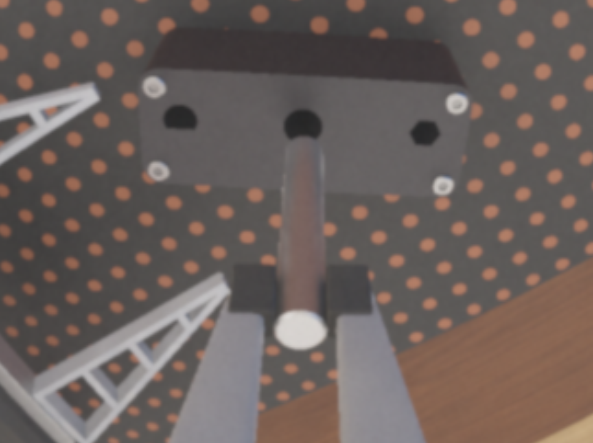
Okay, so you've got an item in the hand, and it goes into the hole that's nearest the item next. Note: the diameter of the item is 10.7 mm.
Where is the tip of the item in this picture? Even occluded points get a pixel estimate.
[304, 151]
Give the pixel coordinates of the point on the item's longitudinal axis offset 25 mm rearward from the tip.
[303, 199]
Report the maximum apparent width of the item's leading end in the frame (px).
33
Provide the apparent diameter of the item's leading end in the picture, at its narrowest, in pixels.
28
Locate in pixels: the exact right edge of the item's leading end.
[320, 152]
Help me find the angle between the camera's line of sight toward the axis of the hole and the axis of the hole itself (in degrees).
28
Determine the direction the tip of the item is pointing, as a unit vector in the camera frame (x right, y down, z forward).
[0.00, -0.48, 0.88]
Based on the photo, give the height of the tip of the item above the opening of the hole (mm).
14.3
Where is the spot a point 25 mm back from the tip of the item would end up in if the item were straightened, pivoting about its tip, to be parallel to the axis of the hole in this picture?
[303, 199]
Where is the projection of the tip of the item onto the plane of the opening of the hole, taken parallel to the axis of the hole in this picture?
[304, 128]
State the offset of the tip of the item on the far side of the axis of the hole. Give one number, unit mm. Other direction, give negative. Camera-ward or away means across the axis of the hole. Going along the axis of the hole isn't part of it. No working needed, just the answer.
0.7
